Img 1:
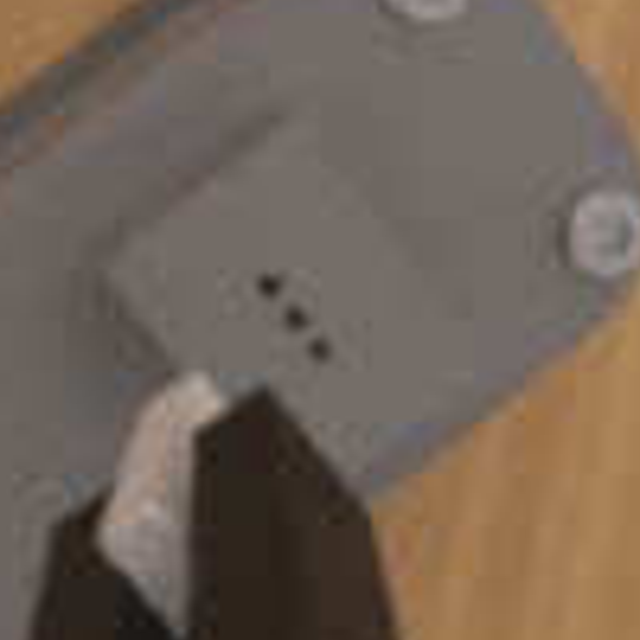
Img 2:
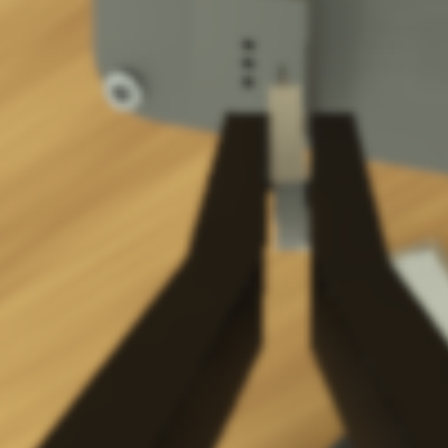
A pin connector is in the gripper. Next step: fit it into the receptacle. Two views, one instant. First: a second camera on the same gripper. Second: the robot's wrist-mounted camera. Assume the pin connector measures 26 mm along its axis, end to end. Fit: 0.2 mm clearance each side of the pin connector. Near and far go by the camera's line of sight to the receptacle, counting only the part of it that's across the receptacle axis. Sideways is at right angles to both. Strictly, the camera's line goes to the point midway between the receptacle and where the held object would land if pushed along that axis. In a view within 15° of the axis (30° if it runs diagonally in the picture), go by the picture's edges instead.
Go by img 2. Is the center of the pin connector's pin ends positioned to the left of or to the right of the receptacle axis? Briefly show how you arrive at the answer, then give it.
Tip at (283, 86), receptacle at (248, 64)
Gap along the axis ≈ 4.2 mm
Pushed straight in, it lands at (293, 70)
Its miss has a component of 40.9 px right
Scale that way ≈ 8.25 px/mm
Offset = 40.9 / 8.25 = 5.0 mm
So: right
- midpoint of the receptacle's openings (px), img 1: (296, 319)
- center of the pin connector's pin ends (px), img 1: (233, 397)
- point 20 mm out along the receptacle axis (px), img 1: (382, 388)
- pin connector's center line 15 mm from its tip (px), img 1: (205, 502)
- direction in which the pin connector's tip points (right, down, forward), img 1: [0.09, -0.24, 0.97]
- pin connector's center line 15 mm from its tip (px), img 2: (287, 157)
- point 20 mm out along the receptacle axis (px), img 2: (187, 143)
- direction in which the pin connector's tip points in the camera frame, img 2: [-0.05, -0.39, 0.92]
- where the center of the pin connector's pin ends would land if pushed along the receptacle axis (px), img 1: (219, 382)
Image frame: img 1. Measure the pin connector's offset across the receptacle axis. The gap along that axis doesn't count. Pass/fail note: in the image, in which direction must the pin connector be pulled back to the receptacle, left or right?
Right
